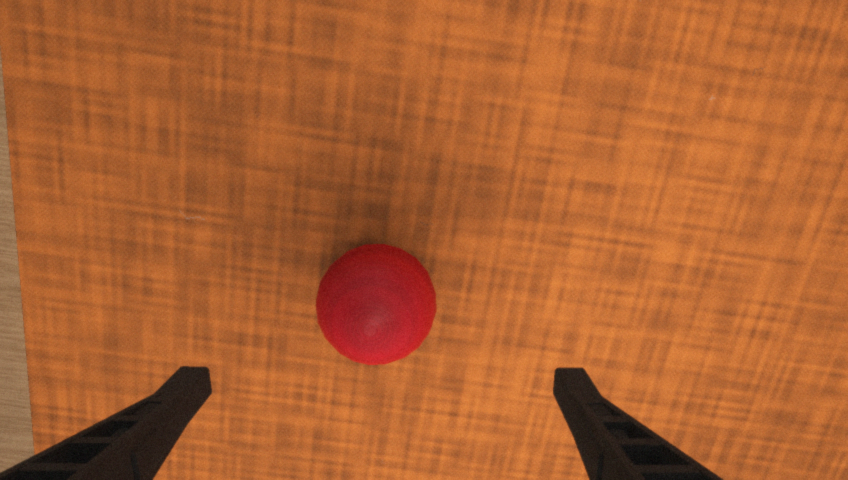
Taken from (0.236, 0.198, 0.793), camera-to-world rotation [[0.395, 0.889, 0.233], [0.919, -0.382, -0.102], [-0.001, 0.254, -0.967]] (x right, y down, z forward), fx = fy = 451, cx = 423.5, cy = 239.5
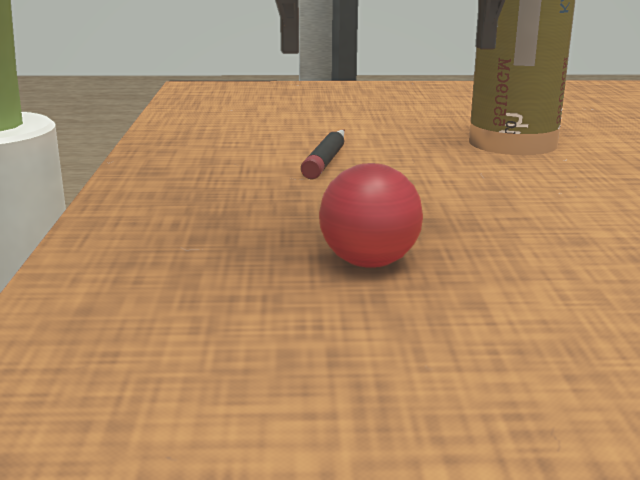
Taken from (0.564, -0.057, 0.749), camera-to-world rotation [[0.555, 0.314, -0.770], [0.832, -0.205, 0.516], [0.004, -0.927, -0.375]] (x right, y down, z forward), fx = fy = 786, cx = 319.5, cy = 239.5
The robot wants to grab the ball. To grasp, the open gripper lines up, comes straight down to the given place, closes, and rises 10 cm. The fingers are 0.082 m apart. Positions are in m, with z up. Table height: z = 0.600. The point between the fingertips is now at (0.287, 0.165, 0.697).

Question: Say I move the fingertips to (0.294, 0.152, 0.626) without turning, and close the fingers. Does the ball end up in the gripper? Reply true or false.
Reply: true
